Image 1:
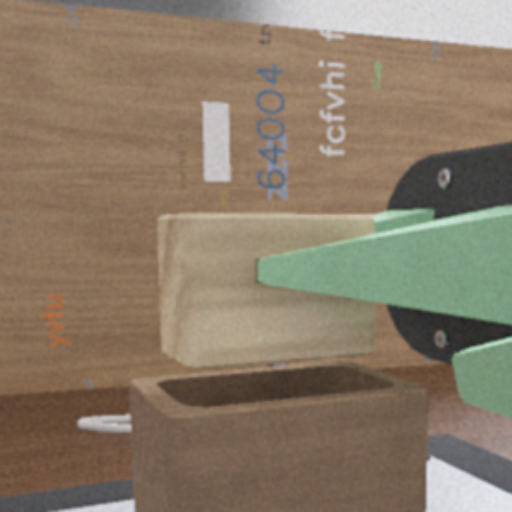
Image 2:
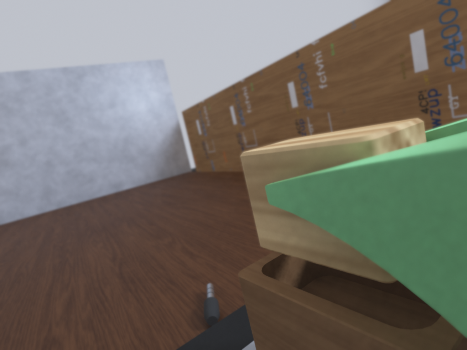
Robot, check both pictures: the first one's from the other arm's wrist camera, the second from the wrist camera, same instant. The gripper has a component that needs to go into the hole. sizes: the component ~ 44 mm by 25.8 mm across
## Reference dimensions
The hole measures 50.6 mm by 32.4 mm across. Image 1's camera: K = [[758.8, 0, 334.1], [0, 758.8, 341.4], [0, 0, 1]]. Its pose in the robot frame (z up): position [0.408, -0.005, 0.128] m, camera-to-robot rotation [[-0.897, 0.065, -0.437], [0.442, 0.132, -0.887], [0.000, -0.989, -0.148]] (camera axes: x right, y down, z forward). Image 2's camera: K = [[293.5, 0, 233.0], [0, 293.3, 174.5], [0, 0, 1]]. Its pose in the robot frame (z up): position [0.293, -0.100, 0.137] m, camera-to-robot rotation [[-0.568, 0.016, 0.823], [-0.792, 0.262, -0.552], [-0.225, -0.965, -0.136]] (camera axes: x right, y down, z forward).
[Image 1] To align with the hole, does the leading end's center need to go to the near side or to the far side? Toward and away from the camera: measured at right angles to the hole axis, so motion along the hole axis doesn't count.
Far side

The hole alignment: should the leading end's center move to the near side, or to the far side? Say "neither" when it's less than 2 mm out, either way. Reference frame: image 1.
neither

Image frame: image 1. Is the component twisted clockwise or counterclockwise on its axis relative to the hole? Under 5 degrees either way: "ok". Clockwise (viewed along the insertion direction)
ok

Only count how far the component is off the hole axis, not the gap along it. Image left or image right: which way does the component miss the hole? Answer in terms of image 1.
Image left

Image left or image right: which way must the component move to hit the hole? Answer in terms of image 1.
Image right
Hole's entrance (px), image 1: (275, 383)
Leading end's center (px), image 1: (268, 354)
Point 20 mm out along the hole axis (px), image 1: (274, 297)
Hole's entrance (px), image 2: (351, 267)
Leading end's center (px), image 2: (338, 244)
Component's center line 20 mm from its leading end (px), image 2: (326, 178)
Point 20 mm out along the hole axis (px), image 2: (338, 201)
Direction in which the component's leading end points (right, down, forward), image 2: [0.22, 0.97, 0.13]
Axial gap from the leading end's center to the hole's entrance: 7 mm
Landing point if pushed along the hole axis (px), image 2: (343, 267)
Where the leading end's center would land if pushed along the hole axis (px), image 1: (268, 385)
